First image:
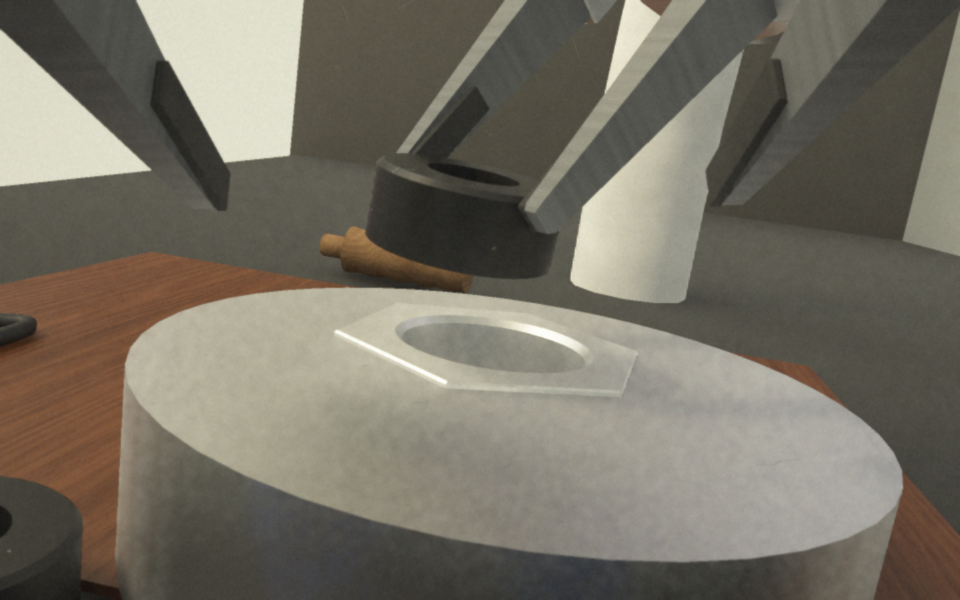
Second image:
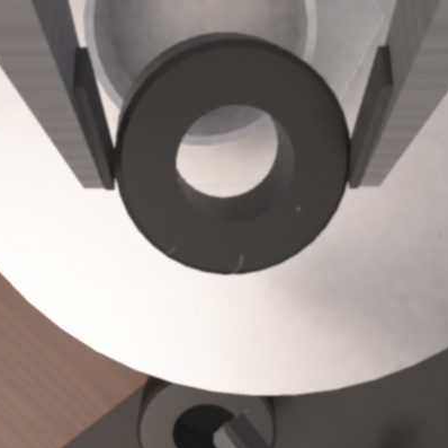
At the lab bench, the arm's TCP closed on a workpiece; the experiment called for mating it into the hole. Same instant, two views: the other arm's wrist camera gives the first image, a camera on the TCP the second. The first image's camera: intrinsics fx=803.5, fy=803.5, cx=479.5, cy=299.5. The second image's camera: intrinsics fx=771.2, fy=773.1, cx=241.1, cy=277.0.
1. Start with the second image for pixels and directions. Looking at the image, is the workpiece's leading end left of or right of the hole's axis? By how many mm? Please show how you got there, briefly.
Leading end at (224, 145), hole at (200, 29)
Gap along the axis ≈ 22.3 mm
Pushed straight in, it lands at (224, 122)
Its miss has a component of 22.1 px right
Scale that way ≈ 5.0 px/mm
Offset = 22.1 / 5.0 = 4.4 mm
So: 4.4 mm right
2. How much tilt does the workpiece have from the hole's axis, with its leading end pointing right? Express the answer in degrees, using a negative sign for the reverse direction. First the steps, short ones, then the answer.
Leading end at (224, 145)
10 mm back along its center line: (231, 157)
If it were straight, that would be at (225, 157)
The difference has a component of 6.5 px right
At about 6.03 px/mm, that's 6.5 / 6.03 = 1.1 mm
Its back end leans asin(1.1 / 10) = 6° that way, so its leading end points left
So: -6
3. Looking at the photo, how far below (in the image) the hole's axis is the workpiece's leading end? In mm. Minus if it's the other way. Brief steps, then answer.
Leading end at (224, 145), hole at (200, 29)
Gap along the axis ≈ 22.3 mm
Pushed straight in, it lands at (224, 122)
Its miss has a component of 93.0 px down in the image
Scale that way ≈ 5.13 px/mm
Offset = 93.0 / 5.13 = 18.1 mm
So: 18.1
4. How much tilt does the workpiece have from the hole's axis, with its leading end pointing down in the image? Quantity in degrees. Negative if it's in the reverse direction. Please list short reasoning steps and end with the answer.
Leading end at (224, 145)
10 mm back along its center line: (231, 157)
If it were straight, that would be at (225, 157)
The difference has a component of 0.3 px down in the image
At about 5.98 px/mm, that's 0.3 / 5.98 = 0.1 mm
Its back end leans asin(0.1 / 10) = 1° that way, so its leading end points up in the image
So: -1
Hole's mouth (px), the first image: (494, 341)
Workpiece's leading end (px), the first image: (458, 248)
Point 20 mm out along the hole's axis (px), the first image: (507, 255)
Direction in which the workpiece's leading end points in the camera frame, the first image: [-0.20, 0.94, 0.28]
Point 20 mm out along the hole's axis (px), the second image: (198, 37)
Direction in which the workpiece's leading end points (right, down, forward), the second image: [-0.13, -0.36, 0.92]
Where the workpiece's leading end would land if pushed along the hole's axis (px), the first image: (444, 352)
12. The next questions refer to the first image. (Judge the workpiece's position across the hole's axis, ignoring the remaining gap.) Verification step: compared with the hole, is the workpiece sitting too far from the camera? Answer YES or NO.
NO
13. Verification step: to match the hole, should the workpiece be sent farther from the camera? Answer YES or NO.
YES
